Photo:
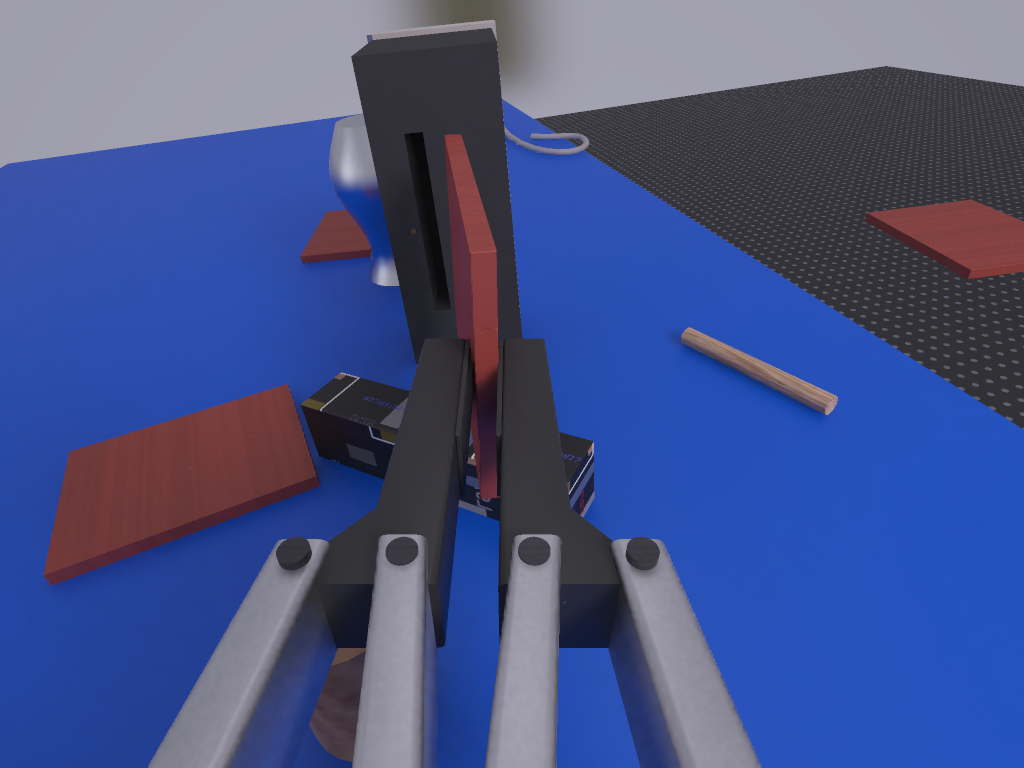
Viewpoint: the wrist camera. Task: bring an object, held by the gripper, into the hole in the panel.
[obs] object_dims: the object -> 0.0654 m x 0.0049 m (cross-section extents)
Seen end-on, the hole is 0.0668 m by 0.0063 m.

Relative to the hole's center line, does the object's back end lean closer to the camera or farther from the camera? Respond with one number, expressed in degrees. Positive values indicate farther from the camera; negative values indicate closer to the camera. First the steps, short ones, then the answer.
If it were straight, the object would be seen about 21° from end-on
It's seen about 23° from end-on
Its back end leans 23 - 21 = 2° farther from the camera, so its leading end points closer to the camera
Final answer: 2

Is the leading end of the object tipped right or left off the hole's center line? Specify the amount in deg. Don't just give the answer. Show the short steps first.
Leading end at [458, 240]
50 mm back along its center line: [473, 316]
If it were straight, that would be at [456, 312]
The difference has a component of 16.9 px right
At about 3.88 px/mm, that's 16.9 / 3.88 = 4.4 mm
Its back end leans asin(4.4 / 50) = 5° that way, so its leading end points left
Final answer: Left, 5°

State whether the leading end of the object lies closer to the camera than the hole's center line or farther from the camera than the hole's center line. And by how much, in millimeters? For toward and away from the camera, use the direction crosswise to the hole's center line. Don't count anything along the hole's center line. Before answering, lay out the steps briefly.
Leading end at [458, 240], hole at [429, 229]
Gap along the axis ≈ 25.6 mm
Pushed straight in, it lands at [459, 213]
Its miss has a component of 19.4 px closer to the camera
Scale that way ≈ 2.67 px/mm
Offset = 19.4 / 2.67 = 7.3 mm
Final answer: Closer, 7.3 mm

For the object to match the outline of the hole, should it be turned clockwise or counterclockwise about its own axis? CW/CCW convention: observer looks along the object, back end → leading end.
Counterclockwise

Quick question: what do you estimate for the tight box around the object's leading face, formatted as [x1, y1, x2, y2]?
[444, 134, 470, 326]

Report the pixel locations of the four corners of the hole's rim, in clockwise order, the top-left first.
[404, 133], [422, 131], [451, 309], [435, 310]

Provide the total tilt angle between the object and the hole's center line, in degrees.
5°
